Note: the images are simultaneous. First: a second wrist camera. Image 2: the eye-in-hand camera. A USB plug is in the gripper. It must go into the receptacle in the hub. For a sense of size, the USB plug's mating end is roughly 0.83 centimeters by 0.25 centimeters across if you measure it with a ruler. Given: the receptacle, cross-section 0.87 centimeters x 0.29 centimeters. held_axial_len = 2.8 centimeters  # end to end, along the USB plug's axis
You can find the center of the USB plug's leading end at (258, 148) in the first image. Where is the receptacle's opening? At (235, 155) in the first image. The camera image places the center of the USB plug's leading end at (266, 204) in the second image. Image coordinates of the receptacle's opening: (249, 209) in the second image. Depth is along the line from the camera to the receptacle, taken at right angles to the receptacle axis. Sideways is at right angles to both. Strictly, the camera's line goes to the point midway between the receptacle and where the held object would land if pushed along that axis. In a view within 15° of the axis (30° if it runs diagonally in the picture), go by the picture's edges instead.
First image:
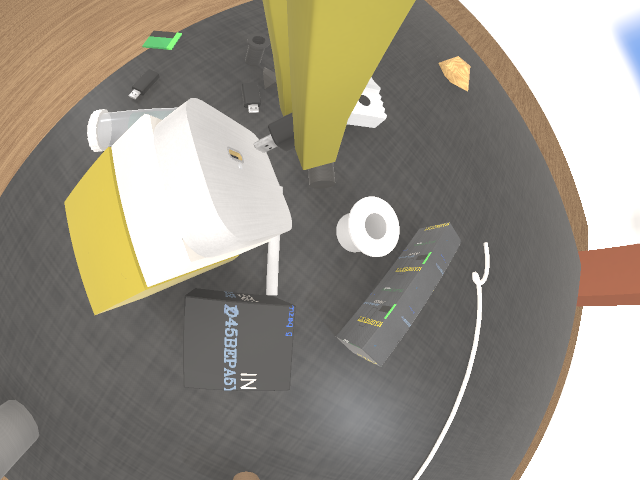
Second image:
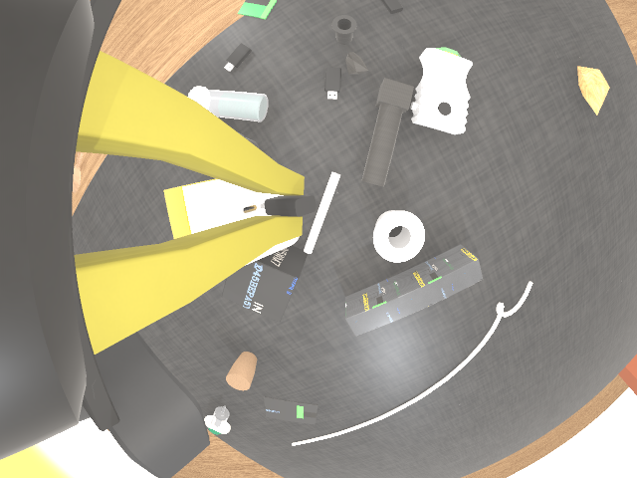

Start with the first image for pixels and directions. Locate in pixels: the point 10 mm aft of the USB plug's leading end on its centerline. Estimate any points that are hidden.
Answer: (285, 134)
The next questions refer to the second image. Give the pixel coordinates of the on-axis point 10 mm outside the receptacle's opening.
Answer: (261, 209)
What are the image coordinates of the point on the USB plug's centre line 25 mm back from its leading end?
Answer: (300, 205)
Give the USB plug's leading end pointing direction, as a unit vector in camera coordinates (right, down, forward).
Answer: [-0.76, -0.11, 0.64]
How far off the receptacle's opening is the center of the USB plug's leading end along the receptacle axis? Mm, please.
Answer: 6.0 mm
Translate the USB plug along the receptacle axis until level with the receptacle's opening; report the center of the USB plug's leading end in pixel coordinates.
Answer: (259, 204)
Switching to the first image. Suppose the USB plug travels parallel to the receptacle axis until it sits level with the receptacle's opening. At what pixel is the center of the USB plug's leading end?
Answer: (243, 156)
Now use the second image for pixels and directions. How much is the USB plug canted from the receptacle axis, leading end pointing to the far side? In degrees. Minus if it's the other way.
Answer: 0
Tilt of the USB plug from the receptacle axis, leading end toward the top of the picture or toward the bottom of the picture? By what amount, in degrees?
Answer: 0°
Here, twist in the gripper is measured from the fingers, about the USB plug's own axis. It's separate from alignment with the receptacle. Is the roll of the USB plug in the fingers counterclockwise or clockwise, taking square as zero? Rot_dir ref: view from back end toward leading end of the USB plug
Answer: counterclockwise
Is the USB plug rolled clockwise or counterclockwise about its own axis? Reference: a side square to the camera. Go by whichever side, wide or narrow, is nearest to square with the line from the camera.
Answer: counterclockwise
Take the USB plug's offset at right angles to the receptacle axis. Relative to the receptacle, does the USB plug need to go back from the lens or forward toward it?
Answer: Forward toward the lens, 5.8 mm.
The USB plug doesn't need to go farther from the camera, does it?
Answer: No, it doesn't.
